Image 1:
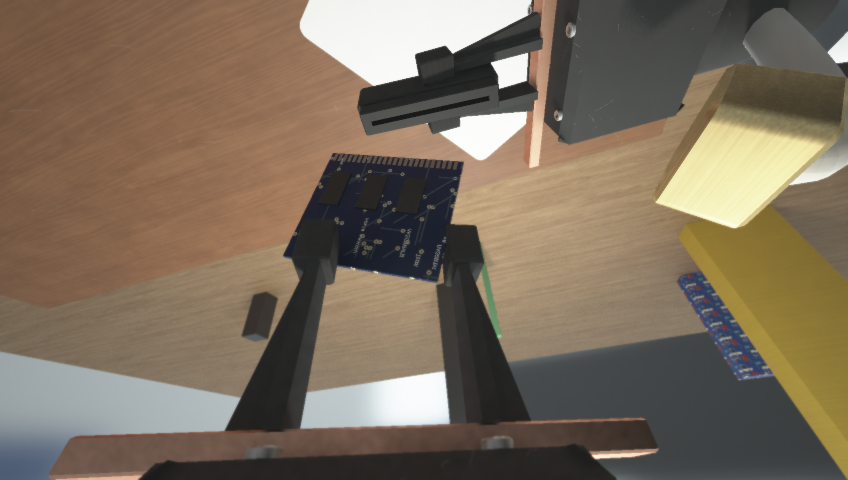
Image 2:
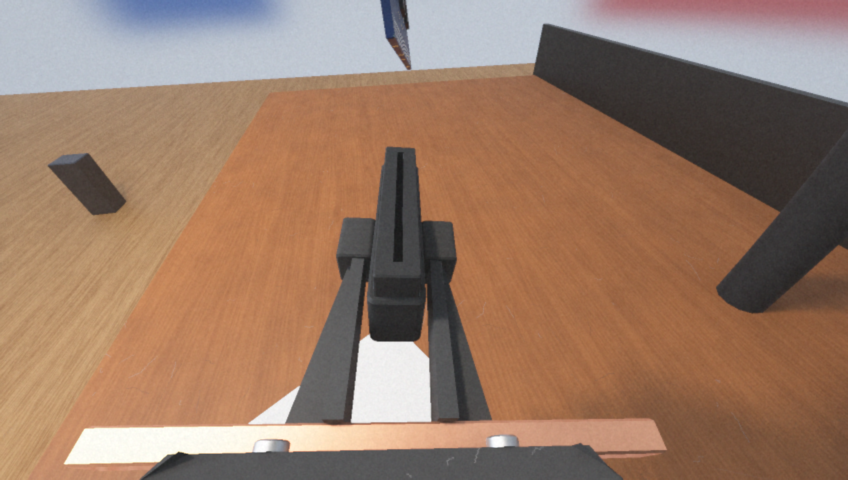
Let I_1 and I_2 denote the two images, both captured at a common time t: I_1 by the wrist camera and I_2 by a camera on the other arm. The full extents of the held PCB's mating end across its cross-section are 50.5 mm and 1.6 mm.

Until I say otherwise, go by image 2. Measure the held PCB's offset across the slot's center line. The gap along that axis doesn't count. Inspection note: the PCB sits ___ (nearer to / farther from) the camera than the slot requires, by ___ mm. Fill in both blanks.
Farther from, 15 mm
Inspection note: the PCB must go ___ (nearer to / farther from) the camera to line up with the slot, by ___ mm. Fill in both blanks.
Nearer to, 15 mm
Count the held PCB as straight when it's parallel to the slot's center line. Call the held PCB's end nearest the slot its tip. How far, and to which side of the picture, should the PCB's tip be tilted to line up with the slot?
11° to the left
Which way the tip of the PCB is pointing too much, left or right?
It points too much to the right.
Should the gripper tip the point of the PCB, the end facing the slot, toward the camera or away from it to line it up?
Away from it
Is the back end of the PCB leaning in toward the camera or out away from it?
away
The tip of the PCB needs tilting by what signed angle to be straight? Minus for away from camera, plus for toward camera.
-19°
